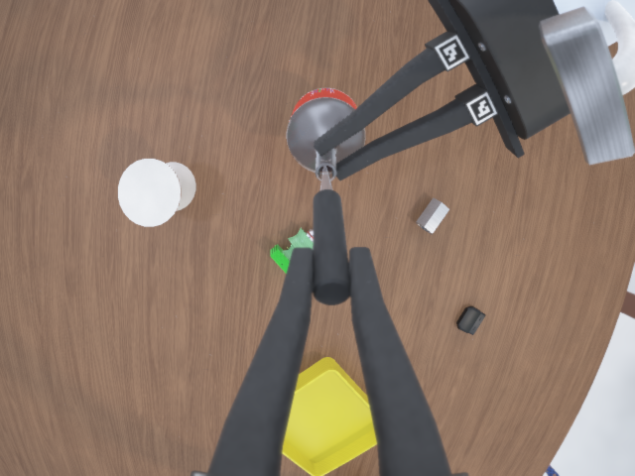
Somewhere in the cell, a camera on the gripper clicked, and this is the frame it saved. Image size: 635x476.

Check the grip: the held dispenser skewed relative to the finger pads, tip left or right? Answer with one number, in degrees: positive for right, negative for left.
-2.2
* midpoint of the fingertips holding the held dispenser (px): (331, 260)
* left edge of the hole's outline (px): (317, 173)
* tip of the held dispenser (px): (325, 166)
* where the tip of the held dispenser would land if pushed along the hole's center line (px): (325, 166)
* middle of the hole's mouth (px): (325, 173)

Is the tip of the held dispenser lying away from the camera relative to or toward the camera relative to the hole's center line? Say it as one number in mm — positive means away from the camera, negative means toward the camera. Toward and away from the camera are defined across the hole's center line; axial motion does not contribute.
-4

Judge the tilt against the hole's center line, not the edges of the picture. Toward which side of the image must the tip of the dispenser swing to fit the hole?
Right
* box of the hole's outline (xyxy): [317, 165, 334, 180]

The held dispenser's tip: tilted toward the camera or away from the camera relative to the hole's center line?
toward
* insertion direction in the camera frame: [0.02, -0.54, 0.84]
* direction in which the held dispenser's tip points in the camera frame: [-0.01, -0.62, 0.79]
